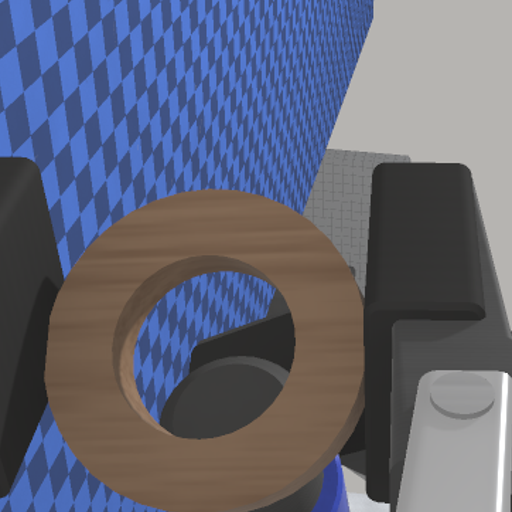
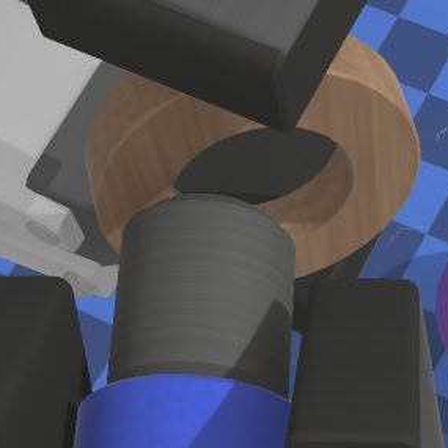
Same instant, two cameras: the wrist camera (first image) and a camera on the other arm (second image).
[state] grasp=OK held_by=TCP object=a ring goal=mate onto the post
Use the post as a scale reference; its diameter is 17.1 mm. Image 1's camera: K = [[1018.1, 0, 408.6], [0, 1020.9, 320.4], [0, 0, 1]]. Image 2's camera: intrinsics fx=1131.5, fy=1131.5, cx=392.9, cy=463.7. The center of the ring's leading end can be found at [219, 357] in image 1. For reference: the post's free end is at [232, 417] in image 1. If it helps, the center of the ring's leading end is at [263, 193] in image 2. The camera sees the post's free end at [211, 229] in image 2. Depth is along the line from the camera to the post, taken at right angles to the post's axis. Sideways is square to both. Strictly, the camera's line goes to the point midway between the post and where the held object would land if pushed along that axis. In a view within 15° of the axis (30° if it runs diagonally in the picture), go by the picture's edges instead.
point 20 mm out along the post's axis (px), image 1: [198, 329]
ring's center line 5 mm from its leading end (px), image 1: [206, 347]
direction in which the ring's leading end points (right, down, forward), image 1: [0.09, 0.23, 0.97]
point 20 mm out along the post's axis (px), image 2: [223, 64]
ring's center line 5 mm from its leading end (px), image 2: [252, 155]
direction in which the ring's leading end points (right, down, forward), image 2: [0.26, 0.88, -0.40]
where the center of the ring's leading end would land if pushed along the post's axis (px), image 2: [260, 235]
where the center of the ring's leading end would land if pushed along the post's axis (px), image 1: [227, 377]
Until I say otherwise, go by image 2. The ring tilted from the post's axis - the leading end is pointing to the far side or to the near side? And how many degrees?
8 deg to the near side
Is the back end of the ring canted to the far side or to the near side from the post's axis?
far side
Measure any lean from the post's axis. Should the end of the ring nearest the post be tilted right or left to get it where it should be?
left
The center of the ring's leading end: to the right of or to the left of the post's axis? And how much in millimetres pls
5 mm right
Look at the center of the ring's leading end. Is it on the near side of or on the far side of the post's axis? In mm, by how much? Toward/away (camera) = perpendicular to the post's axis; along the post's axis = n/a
0 mm
